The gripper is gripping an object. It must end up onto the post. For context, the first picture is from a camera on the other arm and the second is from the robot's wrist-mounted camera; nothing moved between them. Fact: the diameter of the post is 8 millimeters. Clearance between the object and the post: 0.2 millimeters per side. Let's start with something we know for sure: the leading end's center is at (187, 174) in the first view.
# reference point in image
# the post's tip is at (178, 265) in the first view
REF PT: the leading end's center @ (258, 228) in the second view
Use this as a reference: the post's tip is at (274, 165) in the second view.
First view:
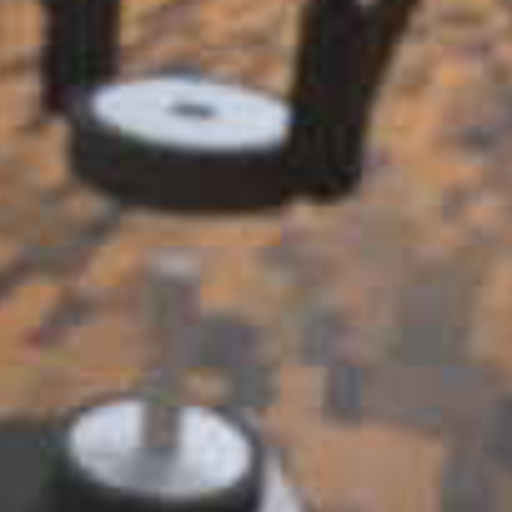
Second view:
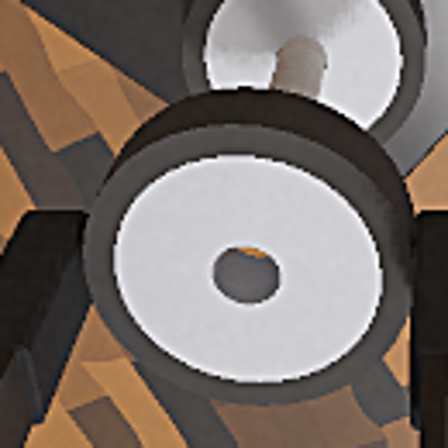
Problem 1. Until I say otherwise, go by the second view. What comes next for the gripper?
It's lined up and straight, so guide it straight on.
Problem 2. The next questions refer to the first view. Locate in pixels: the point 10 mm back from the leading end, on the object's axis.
(193, 115)
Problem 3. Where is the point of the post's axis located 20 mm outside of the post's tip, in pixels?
(189, 154)
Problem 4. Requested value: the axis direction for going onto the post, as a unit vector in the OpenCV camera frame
[-0.09, 0.88, 0.47]
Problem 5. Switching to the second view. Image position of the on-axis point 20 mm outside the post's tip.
(254, 243)
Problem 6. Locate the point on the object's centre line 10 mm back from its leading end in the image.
(247, 271)
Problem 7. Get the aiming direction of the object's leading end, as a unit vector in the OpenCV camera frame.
[0.00, -0.53, 0.85]
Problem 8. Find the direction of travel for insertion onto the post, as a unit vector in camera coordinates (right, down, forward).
[0.00, -0.53, 0.85]
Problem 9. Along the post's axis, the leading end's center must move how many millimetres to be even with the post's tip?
16.5 mm
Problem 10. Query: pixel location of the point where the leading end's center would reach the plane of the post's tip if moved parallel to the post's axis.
(274, 165)
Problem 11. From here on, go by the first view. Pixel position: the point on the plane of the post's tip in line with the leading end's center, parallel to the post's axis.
(178, 265)
